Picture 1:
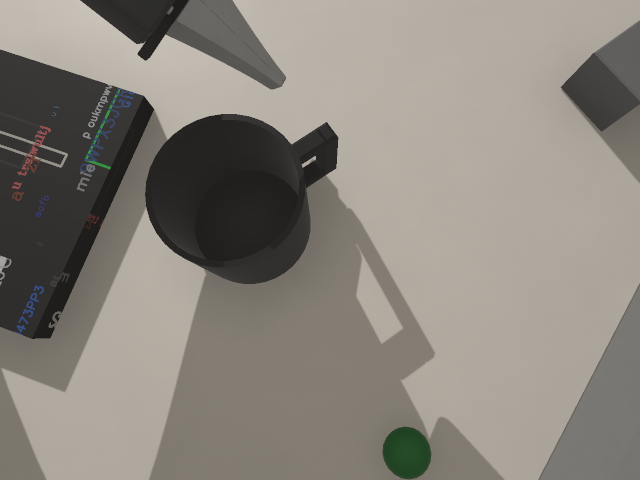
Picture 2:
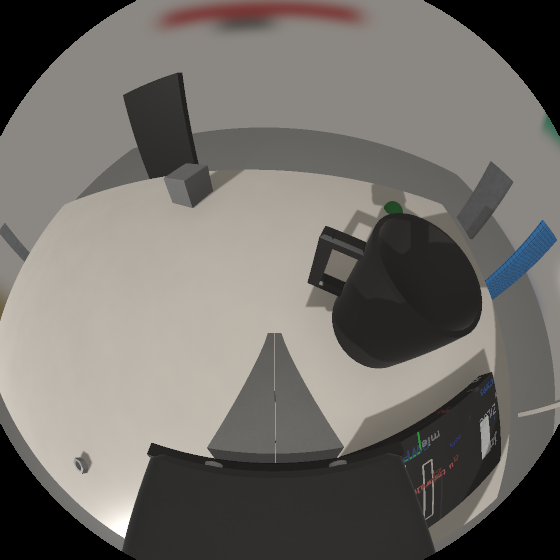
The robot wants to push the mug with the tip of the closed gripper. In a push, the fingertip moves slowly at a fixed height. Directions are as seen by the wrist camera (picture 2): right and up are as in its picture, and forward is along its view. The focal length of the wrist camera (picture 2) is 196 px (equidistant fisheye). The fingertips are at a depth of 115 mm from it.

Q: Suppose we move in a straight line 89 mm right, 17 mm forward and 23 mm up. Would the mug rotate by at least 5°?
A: No.

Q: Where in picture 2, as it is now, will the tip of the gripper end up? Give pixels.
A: (391, 299)

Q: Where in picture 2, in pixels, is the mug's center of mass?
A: (390, 300)

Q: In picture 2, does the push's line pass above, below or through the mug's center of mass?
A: Through it

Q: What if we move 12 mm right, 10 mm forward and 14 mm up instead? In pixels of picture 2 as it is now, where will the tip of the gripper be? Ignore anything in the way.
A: (294, 315)

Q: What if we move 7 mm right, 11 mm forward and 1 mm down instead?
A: (285, 338)
